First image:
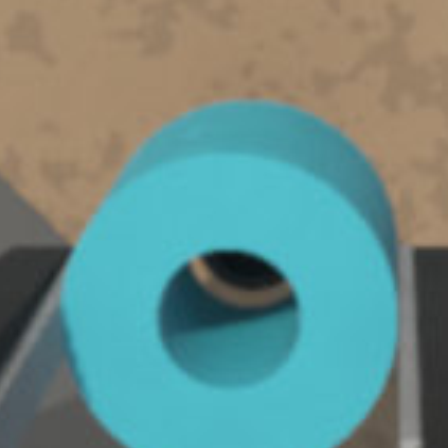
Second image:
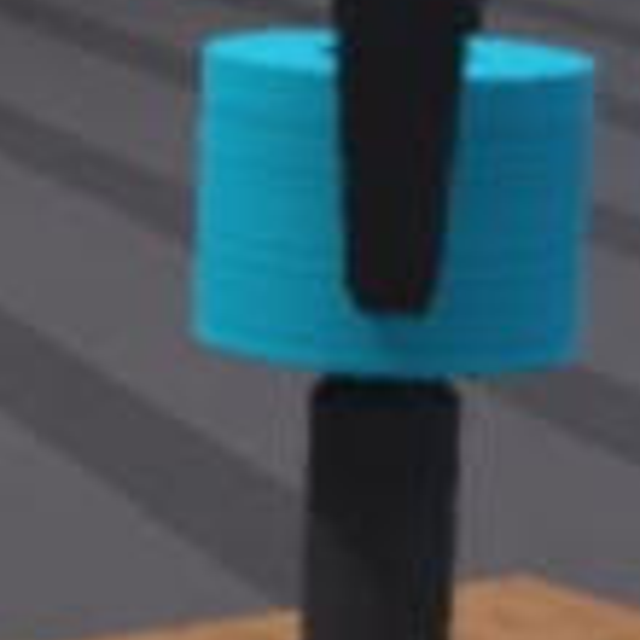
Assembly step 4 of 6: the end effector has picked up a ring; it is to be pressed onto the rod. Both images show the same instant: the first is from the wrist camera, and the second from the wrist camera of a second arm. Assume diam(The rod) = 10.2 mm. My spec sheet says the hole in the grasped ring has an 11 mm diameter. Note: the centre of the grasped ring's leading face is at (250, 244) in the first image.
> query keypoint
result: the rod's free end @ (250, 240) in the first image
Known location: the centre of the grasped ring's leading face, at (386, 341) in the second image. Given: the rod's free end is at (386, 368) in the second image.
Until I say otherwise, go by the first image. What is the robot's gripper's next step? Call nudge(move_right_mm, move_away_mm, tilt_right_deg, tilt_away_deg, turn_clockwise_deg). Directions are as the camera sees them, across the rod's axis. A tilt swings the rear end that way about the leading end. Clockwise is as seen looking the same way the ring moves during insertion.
nudge(-0.1, 0.2, 0, 0, 0)
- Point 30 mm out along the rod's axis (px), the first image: (217, 360)
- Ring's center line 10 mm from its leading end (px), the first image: (240, 280)
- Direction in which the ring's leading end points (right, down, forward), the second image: [-0.03, 0.99, 0.13]
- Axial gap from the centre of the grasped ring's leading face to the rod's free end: 0.0018 m
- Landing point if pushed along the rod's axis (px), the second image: (384, 368)
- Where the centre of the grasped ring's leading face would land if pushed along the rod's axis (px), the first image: (251, 239)
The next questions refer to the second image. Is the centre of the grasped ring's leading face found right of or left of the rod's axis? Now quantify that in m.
0.0001 m left
